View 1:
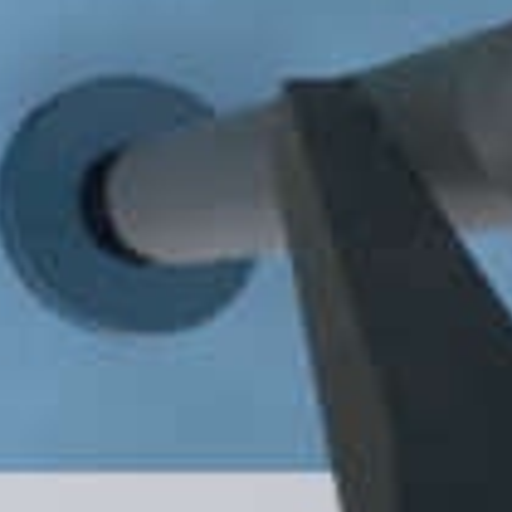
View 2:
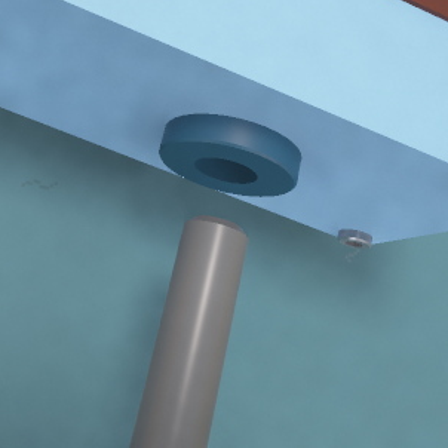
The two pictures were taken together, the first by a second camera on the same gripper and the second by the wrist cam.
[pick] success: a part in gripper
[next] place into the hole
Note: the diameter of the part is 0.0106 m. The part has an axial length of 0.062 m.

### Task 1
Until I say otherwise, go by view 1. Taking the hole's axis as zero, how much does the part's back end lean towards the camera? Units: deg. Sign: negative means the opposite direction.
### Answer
0

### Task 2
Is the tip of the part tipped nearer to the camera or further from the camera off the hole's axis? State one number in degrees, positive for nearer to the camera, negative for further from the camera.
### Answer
0

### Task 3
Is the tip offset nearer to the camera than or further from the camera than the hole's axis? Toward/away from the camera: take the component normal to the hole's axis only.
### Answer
Nearer

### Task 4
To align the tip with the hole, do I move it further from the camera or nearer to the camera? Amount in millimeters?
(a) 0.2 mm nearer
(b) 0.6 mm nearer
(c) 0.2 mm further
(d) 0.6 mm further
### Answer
d
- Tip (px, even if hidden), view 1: [164, 200]
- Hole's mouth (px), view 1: [136, 204]
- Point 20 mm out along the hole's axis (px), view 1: [217, 187]
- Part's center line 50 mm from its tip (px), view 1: [463, 138]
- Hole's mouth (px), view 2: [225, 171]
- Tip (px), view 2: [217, 224]
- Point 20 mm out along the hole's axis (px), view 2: [198, 289]
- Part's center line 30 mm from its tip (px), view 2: [173, 424]
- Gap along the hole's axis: 9.3 mm
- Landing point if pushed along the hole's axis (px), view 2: [229, 171]
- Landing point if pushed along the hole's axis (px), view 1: [130, 207]
